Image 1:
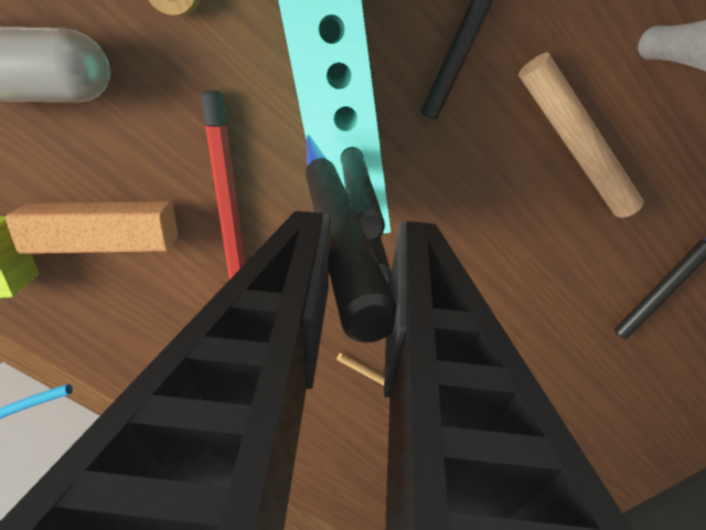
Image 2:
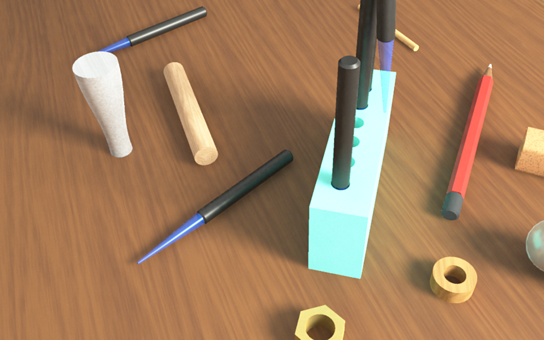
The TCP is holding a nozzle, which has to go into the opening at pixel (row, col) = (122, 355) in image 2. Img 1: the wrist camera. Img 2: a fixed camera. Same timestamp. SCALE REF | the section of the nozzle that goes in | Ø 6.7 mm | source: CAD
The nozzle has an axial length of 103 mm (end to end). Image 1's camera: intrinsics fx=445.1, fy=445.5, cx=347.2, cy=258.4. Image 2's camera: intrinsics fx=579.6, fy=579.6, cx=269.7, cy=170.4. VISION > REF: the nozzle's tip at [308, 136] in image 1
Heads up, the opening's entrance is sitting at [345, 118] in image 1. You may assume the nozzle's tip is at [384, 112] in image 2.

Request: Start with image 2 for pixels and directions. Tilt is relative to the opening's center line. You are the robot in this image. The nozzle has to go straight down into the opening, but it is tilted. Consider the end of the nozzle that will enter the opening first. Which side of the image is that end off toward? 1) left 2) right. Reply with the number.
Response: 2
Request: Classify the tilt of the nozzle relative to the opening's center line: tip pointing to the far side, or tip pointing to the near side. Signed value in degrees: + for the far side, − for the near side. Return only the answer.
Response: -4
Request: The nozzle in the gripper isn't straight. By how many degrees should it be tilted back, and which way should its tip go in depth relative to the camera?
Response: 4°, tip away from the camera
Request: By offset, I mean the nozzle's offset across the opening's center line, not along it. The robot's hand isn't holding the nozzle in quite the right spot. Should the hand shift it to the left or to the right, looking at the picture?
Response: It should shift it to the left.
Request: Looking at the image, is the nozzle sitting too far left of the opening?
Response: No
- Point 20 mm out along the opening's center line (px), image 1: [348, 129]
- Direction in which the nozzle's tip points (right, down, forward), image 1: [-0.16, -0.48, 0.87]
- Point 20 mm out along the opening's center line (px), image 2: [358, 89]
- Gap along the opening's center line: 6.9 mm
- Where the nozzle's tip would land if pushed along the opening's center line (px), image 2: [383, 123]
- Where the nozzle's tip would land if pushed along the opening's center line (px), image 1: [309, 132]
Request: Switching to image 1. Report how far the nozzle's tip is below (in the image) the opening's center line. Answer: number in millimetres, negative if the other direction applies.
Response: 4.4
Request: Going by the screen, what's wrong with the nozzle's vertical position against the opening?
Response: It's low
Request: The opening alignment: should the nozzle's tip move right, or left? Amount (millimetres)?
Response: Right, 12.6 mm
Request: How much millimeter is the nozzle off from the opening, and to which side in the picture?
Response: 12.6 mm to the left
